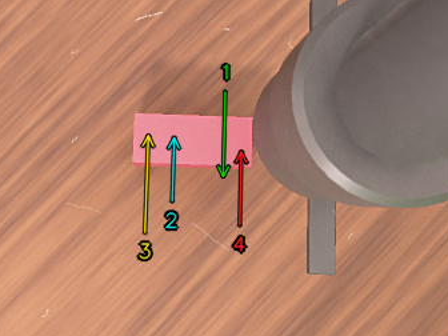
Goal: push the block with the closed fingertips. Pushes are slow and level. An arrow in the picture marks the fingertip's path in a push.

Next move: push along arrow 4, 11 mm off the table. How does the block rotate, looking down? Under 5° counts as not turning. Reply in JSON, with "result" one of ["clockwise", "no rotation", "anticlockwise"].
{"result": "anticlockwise"}
